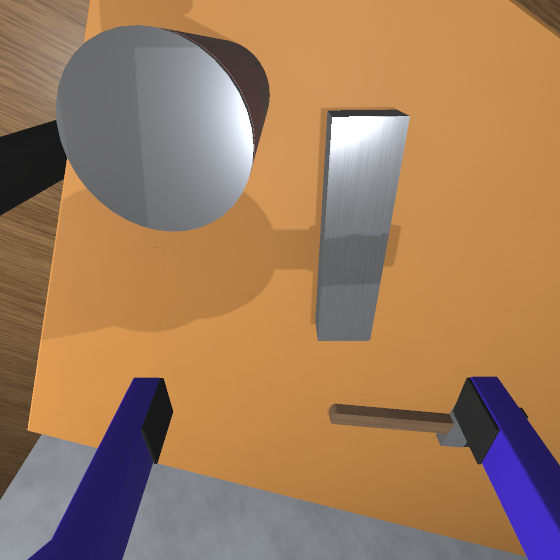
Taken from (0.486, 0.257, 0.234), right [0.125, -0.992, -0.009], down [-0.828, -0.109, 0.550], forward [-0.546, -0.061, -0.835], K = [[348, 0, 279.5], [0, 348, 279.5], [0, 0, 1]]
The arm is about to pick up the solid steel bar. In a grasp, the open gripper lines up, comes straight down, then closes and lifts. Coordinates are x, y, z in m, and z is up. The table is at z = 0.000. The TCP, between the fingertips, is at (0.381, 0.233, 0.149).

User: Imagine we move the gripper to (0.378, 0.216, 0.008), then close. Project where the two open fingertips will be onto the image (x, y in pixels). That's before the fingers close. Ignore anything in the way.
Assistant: (245, 238) and (396, 237)

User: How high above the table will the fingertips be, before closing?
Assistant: 0.008 m

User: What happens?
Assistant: It's held firmly, and lifts cleanly.

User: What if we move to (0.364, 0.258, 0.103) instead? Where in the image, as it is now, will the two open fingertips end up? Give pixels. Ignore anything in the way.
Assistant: (145, 336) and (358, 335)

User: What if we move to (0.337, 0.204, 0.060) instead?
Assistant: (253, 330) and (417, 329)
